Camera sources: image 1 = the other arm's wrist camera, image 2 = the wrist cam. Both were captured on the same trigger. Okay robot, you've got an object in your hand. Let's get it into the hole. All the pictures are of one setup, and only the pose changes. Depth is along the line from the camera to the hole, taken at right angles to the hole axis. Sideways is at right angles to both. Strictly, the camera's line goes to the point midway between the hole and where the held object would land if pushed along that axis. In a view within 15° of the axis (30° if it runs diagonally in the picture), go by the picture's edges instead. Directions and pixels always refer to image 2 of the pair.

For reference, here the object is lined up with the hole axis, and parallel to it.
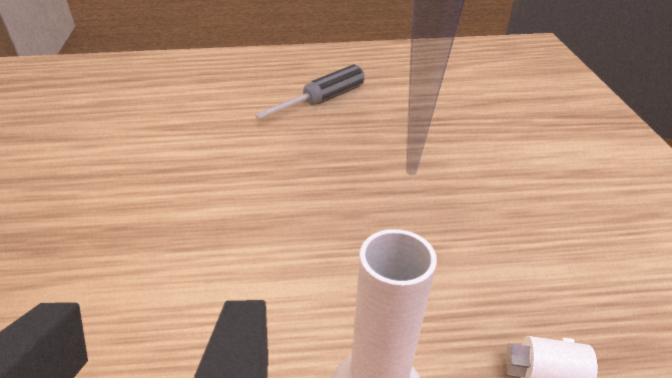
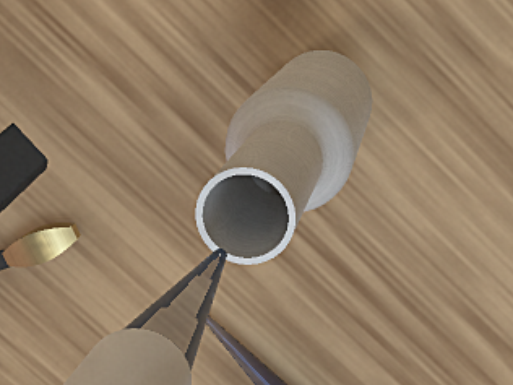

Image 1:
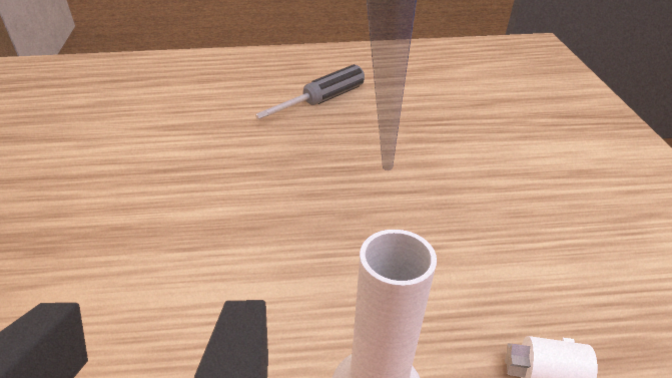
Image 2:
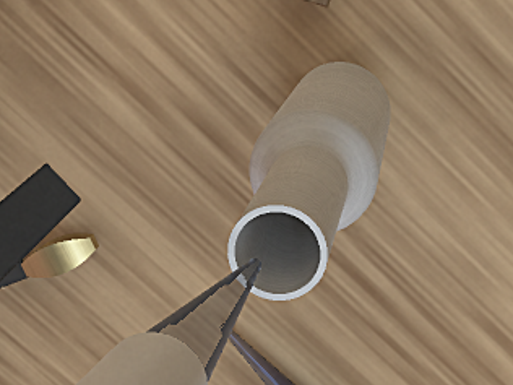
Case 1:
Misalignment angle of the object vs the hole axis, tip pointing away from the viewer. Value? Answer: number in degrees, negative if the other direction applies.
0
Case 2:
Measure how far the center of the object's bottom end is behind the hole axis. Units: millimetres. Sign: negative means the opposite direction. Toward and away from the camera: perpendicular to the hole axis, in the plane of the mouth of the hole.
-5
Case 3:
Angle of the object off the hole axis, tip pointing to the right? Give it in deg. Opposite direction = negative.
5
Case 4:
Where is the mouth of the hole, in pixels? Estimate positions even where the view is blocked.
(277, 253)
